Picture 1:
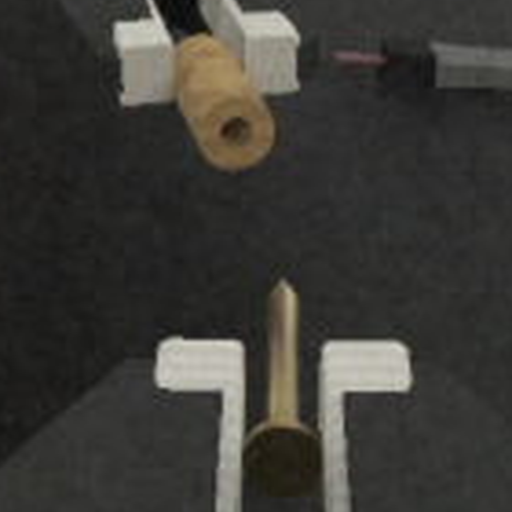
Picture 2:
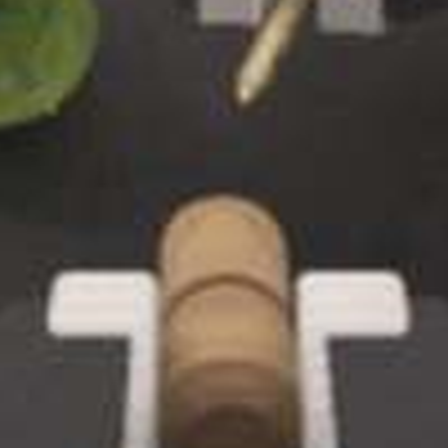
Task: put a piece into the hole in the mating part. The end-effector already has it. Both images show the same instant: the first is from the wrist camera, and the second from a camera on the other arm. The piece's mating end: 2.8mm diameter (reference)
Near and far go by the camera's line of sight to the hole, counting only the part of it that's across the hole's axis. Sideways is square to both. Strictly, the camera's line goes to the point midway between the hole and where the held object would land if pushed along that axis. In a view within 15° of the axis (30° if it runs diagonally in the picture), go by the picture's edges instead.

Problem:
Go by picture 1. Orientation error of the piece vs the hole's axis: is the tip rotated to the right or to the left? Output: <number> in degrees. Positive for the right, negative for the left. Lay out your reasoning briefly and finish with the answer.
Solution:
Tip at (282, 281)
30 mm back along its center line: (282, 458)
If it were straight, that would be at (376, 465)
The difference has a component of 79.0 px to the left
At about 13.12 px/mm, that's 79.0 / 13.12 = 6.0 mm
Its back end leans asin(6.0 / 30) = 12° that way, so its tip points to the right
=> +12
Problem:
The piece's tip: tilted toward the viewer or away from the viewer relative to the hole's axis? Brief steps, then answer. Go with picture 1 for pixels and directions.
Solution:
Tip at (282, 281)
30 mm back along its center line: (282, 458)
If it were straight, that would be at (376, 465)
The difference has a component of 43.8 px toward the viewer
At about 10.88 px/mm, that's 43.8 / 10.88 = 4.0 mm
Its back end leans asin(4.0 / 30) = 8° that way, so its tip points away from the viewer
=> away
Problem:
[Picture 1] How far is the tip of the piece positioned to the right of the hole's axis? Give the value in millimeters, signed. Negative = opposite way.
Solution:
-3.0
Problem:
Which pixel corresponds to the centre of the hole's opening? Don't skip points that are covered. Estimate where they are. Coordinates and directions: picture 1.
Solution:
(236, 133)
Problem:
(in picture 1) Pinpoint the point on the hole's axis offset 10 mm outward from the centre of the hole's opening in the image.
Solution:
(255, 168)
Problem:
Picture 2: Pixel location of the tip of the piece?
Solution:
(243, 103)
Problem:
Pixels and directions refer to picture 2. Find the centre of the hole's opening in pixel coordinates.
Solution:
(223, 253)
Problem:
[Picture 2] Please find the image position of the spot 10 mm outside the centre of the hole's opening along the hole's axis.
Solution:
(220, 193)
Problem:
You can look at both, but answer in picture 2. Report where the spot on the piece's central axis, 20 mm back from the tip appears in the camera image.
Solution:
(284, 19)
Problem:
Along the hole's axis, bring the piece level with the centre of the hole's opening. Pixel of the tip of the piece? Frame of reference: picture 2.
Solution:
(257, 275)
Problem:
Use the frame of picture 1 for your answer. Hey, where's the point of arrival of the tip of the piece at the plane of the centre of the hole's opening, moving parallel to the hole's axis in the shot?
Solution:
(215, 149)
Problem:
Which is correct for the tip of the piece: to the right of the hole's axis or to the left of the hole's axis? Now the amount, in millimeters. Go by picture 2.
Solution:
right, 2.4 mm
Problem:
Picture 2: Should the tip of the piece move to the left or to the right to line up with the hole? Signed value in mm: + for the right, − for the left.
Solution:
-2.4
